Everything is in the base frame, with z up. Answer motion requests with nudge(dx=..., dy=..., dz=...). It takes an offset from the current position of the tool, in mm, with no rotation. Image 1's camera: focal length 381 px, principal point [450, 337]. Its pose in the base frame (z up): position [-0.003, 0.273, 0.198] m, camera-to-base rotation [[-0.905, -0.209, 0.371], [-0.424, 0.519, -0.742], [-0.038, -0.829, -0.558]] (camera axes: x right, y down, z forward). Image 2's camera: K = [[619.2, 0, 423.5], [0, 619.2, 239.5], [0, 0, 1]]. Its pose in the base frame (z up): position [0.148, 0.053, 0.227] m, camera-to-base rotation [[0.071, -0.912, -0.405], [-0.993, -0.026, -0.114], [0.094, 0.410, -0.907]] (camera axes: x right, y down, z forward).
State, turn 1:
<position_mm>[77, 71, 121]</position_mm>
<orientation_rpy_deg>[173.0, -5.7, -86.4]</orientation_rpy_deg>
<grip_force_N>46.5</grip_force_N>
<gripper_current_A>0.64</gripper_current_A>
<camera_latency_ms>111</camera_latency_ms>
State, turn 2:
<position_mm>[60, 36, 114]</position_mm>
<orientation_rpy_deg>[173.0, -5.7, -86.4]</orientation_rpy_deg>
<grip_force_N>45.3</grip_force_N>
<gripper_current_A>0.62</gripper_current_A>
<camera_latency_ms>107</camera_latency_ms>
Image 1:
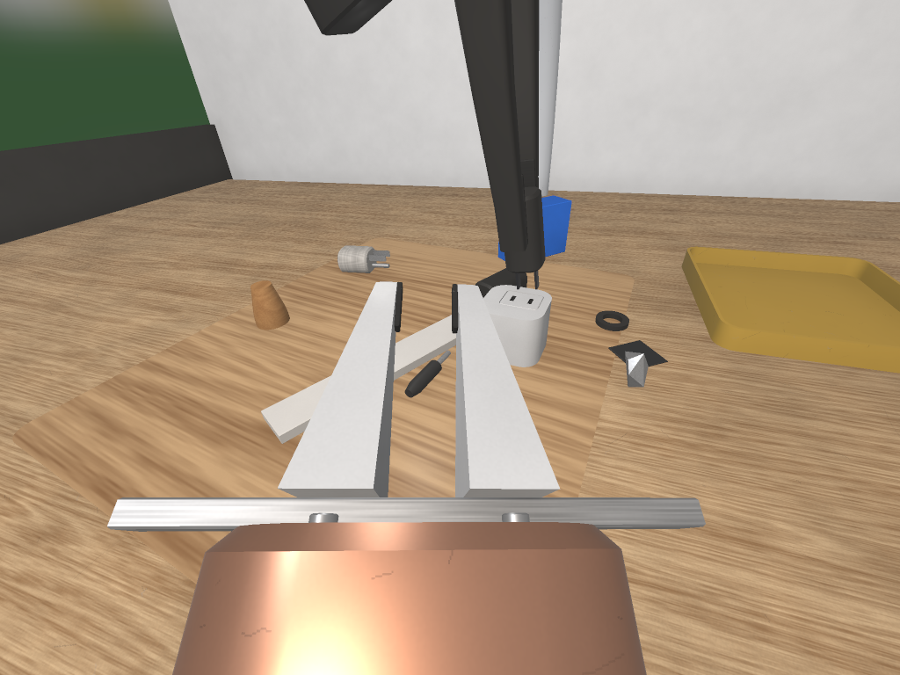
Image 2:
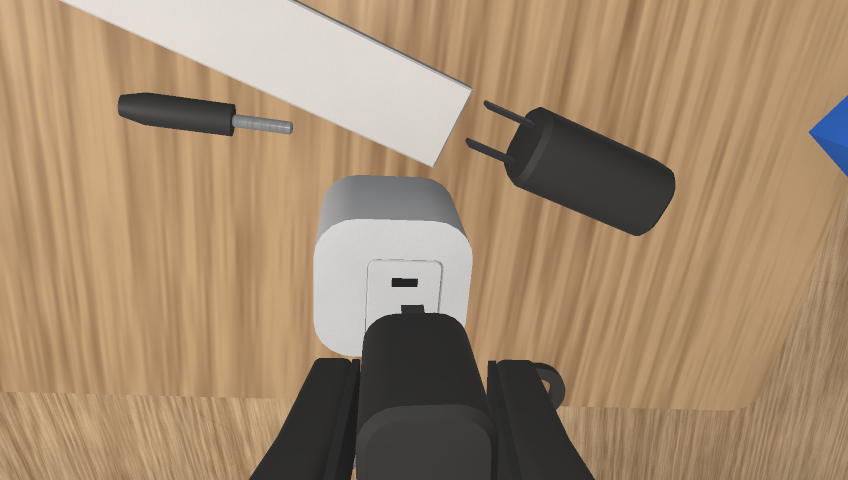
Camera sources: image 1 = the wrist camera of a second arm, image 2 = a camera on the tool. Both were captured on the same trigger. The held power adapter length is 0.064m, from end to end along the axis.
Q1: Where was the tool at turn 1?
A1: [77, 71, 121]

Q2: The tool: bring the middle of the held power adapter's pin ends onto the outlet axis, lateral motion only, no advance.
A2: nudge(dx=3, dy=2, dz=0)

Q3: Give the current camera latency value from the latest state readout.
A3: 107 ms
